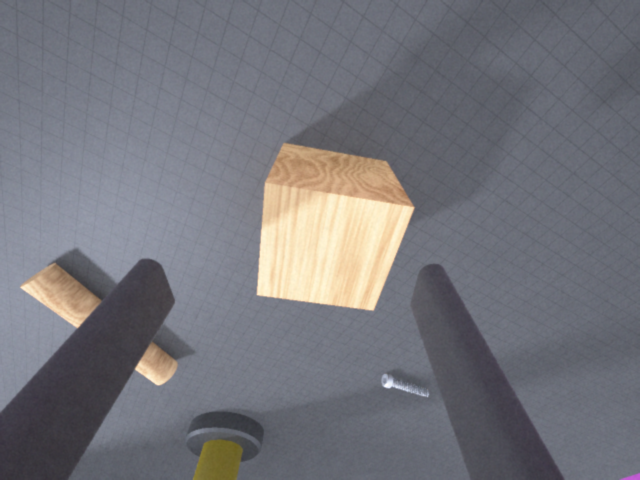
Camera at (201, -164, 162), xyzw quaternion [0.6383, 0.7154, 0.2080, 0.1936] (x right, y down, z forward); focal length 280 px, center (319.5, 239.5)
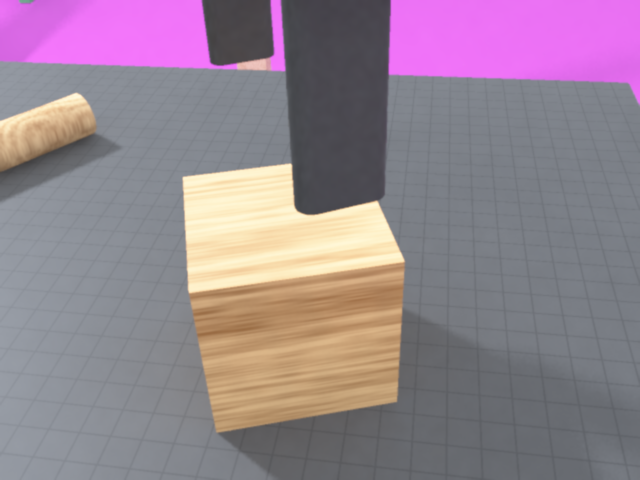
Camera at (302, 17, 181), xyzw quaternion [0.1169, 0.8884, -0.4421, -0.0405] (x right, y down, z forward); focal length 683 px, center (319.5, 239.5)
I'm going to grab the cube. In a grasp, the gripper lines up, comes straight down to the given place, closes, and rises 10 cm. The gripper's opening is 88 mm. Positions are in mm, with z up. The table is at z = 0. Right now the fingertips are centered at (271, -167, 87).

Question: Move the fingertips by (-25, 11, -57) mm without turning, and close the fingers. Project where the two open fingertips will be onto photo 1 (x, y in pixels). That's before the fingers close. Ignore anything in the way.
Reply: (237, 167) and (419, 170)

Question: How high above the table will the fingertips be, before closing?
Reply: 30 mm

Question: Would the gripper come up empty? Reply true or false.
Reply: false

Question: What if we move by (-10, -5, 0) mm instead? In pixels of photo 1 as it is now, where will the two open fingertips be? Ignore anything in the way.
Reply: (149, 261) and (408, 265)

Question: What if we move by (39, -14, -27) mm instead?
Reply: (178, 302) and (350, 306)

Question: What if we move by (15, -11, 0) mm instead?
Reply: (146, 310) and (374, 314)

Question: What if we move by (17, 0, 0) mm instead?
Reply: (177, 316) and (401, 320)
